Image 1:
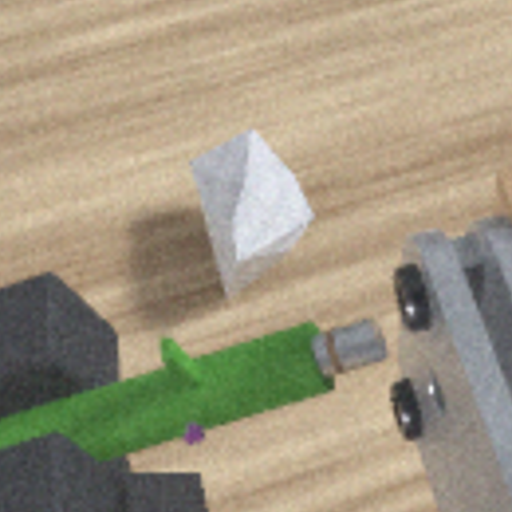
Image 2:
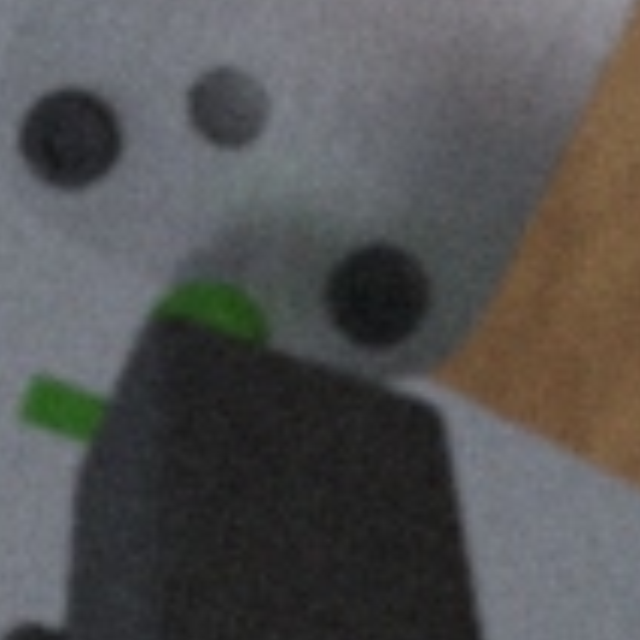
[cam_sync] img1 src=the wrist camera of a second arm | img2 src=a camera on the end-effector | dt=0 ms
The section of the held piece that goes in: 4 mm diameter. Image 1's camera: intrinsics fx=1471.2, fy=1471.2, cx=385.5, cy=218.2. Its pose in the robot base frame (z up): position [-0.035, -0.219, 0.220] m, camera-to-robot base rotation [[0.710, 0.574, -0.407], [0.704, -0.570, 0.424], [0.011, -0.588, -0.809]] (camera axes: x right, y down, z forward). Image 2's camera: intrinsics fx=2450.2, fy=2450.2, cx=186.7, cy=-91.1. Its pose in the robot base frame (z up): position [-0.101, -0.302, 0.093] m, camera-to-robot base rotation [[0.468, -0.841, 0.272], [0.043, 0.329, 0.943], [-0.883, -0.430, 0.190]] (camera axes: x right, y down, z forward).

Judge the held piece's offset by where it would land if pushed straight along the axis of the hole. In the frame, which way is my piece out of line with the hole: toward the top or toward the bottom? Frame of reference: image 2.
bottom
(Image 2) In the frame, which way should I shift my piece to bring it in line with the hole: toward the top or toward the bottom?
top
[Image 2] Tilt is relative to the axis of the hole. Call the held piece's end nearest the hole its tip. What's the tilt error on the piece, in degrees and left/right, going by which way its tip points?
15° left
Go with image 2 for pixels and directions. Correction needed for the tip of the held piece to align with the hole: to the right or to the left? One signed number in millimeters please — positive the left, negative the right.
-0.6
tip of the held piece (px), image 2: [205, 281]
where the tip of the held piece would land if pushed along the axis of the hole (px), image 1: [407, 331]
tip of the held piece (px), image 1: [380, 338]
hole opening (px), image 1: [437, 395]
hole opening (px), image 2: [227, 108]
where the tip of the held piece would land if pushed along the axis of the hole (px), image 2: [217, 269]
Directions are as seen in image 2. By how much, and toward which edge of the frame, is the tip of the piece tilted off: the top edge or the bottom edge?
14° toward the top edge
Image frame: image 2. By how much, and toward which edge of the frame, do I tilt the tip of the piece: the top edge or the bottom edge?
14° toward the bottom edge
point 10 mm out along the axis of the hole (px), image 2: [177, 148]
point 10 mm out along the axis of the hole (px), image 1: [321, 424]
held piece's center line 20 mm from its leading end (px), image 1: [173, 402]
